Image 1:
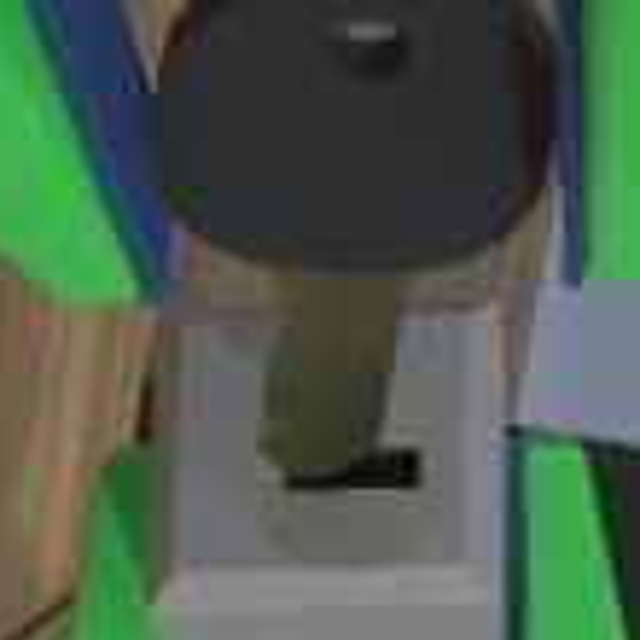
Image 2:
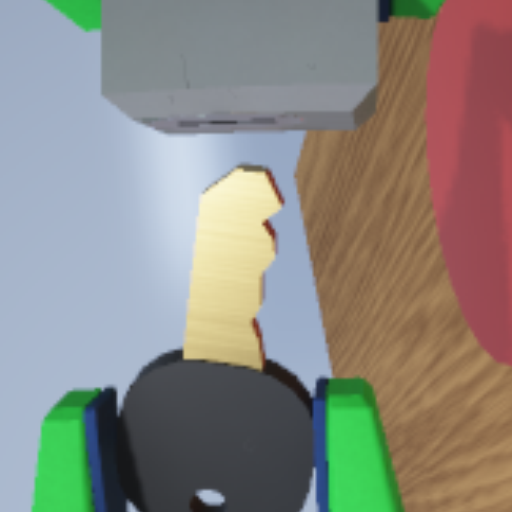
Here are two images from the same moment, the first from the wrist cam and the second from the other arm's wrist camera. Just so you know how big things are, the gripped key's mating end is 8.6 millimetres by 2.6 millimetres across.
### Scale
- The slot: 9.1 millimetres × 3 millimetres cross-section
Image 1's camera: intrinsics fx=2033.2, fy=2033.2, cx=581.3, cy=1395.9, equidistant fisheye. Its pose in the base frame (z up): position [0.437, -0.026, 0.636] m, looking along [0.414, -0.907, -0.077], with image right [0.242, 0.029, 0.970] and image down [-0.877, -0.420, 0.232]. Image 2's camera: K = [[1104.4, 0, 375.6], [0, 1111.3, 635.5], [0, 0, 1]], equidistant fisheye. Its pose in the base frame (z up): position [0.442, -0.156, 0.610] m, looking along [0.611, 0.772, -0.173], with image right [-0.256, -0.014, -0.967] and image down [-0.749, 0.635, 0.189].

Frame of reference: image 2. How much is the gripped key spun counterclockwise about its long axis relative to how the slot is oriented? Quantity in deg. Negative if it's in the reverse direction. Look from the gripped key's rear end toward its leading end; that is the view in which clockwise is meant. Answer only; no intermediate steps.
0.0
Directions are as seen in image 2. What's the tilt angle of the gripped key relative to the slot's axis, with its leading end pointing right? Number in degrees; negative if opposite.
+8.1
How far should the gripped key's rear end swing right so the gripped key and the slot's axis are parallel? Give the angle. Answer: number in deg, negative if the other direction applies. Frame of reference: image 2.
+8.1
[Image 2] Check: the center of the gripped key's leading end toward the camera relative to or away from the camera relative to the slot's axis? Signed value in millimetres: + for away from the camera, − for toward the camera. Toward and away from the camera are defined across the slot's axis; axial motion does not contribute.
-1.4
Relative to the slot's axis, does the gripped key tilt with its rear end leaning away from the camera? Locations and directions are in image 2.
yes
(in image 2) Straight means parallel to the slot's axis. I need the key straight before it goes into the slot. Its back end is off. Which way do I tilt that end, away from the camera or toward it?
Toward the camera.
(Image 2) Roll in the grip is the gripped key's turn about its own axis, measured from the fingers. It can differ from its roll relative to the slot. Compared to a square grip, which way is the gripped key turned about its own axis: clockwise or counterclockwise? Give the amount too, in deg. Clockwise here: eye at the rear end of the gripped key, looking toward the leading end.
counterclockwise, 2.0°
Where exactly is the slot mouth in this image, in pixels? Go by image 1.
[352, 469]
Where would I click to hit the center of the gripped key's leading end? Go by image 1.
[305, 461]
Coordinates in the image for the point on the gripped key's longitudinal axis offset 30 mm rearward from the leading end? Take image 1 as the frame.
[355, 117]
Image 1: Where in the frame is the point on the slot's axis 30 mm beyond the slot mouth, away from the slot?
[302, 270]
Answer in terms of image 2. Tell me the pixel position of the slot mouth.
[226, 122]
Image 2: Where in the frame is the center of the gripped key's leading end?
[253, 168]
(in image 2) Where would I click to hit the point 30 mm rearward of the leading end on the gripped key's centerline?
[216, 448]
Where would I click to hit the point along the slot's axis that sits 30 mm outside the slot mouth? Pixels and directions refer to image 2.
[232, 436]
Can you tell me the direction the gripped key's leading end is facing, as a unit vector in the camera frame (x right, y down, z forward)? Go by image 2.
[0.18, -0.77, -0.62]
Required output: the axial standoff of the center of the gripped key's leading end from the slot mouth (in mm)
4.6 mm
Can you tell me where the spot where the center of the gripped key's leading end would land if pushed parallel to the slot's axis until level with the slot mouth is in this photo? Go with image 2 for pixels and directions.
[252, 119]
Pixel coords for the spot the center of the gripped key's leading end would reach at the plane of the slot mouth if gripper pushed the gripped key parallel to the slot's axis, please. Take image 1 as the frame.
[313, 486]
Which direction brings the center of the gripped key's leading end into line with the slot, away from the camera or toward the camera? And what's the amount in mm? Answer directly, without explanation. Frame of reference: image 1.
away, 0.4 mm
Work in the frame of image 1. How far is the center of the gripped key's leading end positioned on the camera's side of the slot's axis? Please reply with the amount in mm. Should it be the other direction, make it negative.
+0.4
